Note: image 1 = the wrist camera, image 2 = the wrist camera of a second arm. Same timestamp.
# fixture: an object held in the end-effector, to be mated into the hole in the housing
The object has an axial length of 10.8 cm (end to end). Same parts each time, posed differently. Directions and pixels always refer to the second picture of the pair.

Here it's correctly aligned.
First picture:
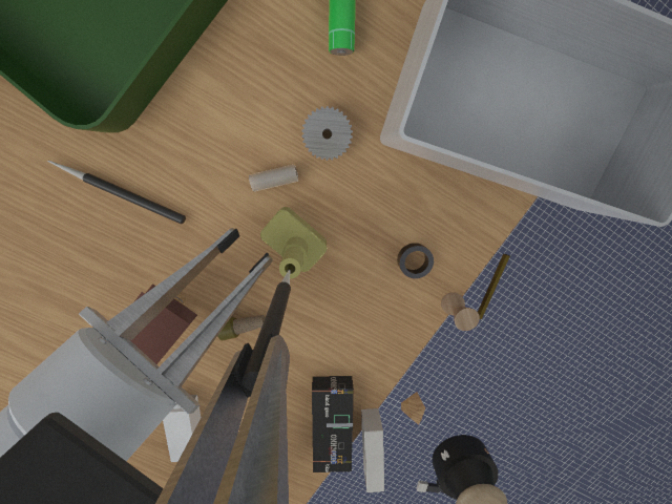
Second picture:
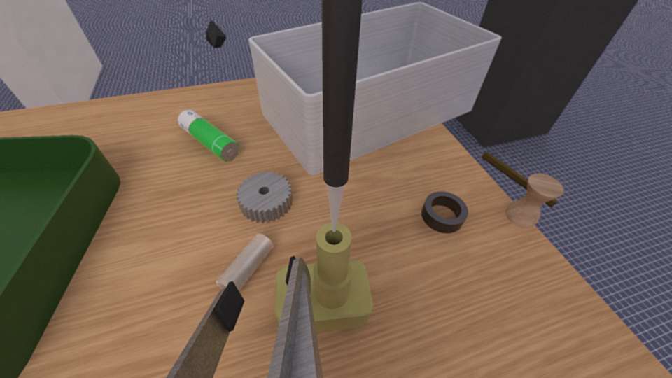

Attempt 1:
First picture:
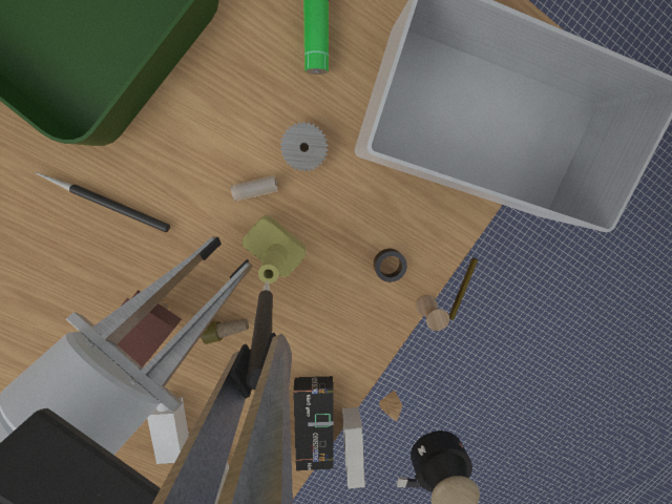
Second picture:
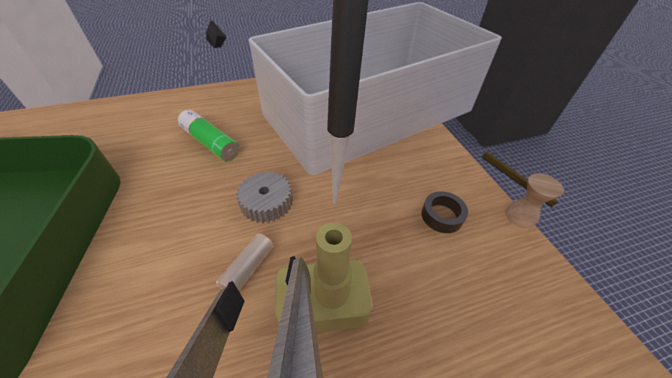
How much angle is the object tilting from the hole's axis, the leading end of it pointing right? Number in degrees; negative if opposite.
-2
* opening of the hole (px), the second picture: (333, 237)

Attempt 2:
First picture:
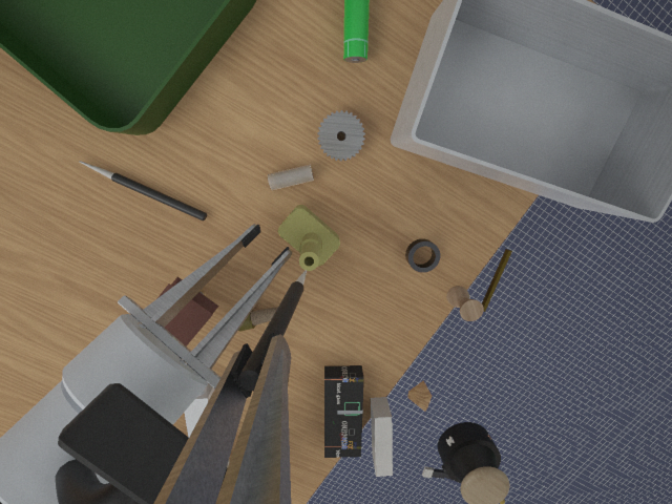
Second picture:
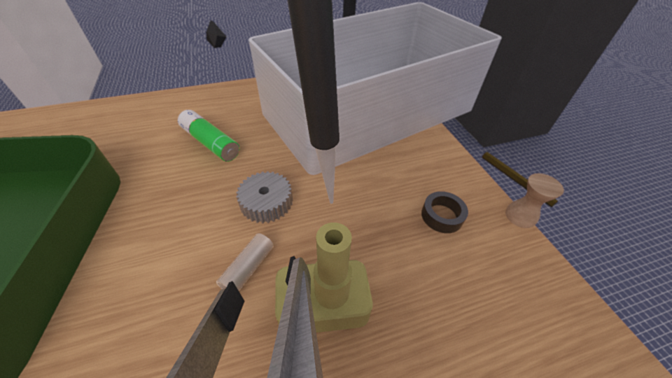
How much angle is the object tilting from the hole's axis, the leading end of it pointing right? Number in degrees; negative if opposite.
4
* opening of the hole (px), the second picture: (333, 237)

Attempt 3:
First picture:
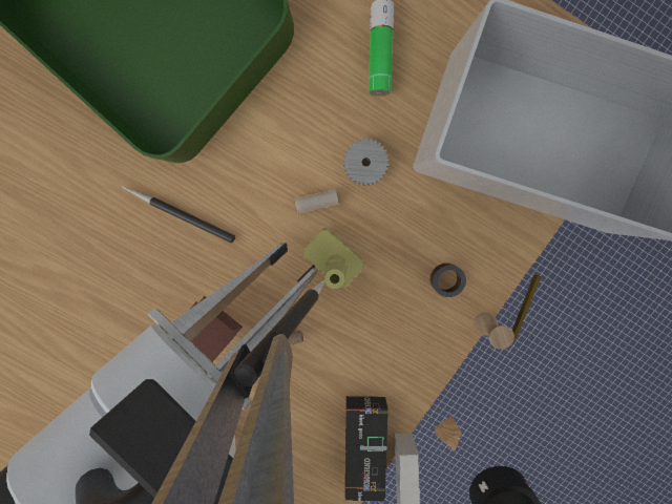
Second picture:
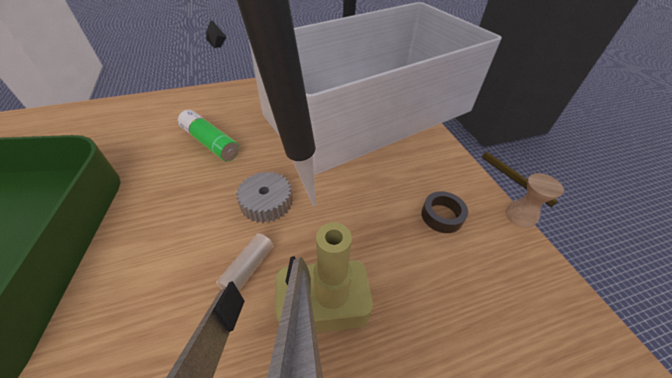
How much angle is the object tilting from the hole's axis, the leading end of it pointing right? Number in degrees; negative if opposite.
5
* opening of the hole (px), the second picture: (333, 237)

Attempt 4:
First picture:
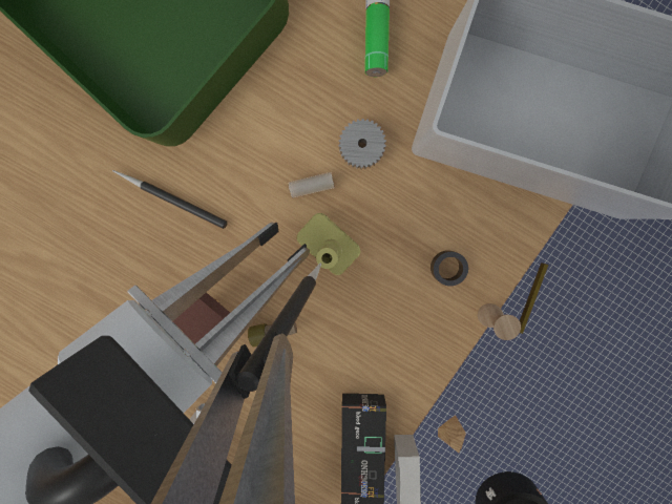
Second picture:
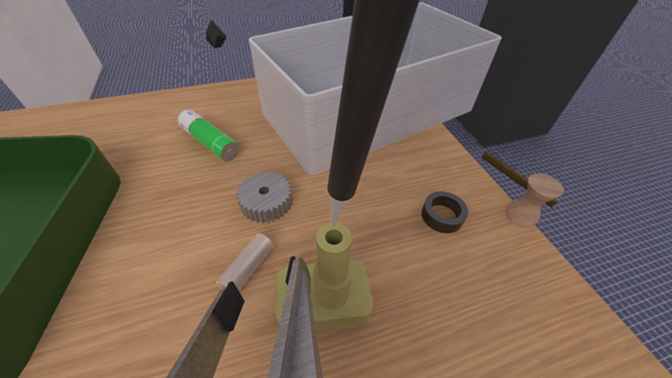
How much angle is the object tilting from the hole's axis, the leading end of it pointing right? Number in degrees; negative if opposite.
-4
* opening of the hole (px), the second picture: (333, 237)

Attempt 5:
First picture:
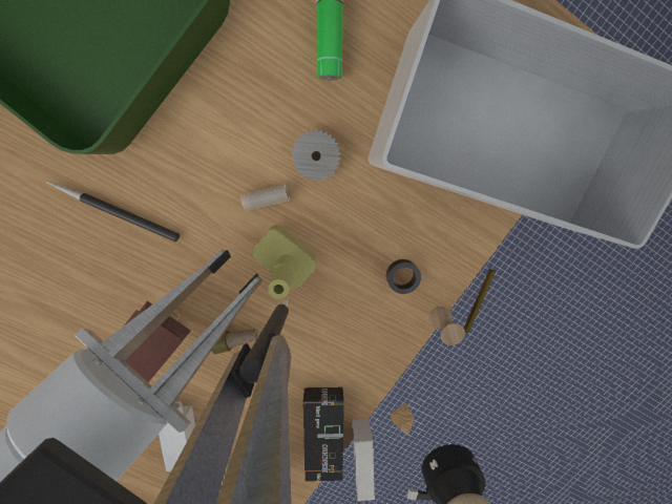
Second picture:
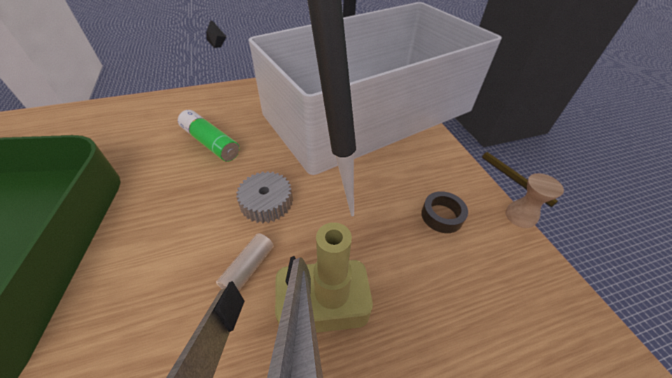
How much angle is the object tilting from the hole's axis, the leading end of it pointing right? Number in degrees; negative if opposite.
9
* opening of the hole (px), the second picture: (333, 237)
